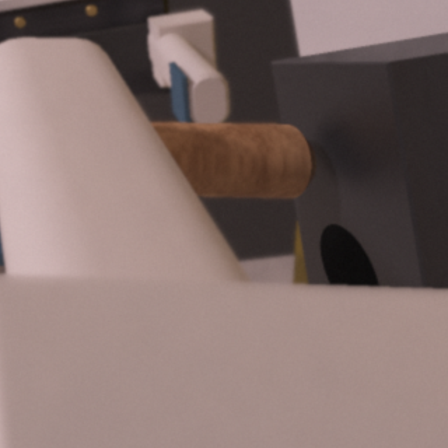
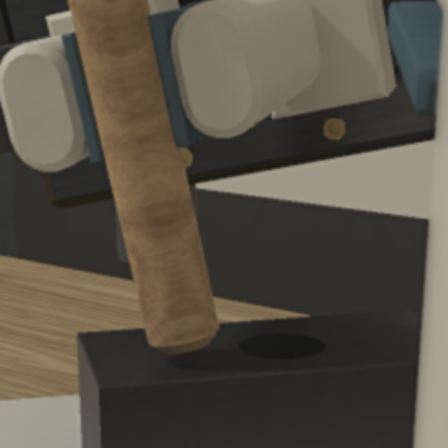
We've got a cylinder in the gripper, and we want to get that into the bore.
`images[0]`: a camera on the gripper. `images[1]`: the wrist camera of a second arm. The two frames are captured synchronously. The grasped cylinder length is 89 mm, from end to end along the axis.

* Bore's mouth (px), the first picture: [348, 272]
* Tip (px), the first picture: [300, 161]
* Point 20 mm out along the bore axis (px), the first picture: [210, 287]
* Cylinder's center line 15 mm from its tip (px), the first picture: [203, 159]
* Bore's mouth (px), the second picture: [282, 345]
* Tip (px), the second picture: [186, 346]
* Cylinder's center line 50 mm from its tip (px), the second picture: [115, 34]
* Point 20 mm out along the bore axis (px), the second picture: [283, 228]
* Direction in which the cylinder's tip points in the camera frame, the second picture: [0.21, 0.93, 0.29]
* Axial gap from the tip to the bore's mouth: 2 mm
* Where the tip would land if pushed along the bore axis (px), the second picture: [186, 360]
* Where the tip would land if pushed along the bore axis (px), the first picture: [316, 159]
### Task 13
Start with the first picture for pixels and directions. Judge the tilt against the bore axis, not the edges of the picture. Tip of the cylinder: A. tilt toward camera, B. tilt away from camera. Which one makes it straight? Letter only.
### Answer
A
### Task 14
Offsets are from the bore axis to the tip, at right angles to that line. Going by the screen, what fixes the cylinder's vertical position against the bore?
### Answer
Bring it lower
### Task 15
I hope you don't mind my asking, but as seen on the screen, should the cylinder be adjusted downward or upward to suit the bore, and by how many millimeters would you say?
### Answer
Downward, 17 mm
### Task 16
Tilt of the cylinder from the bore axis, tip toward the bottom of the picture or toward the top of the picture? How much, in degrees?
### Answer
Down, 9°
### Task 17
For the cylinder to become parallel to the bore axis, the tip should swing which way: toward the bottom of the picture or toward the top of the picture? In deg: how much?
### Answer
Up, 9°
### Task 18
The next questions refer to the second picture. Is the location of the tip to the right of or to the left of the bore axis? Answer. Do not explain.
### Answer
Left
